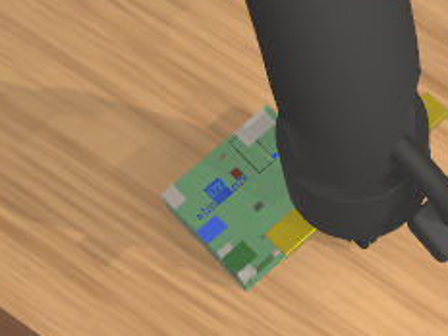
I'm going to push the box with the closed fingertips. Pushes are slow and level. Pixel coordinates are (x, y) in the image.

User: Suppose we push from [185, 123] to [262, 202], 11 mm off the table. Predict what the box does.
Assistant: It slides along with almost no turn.
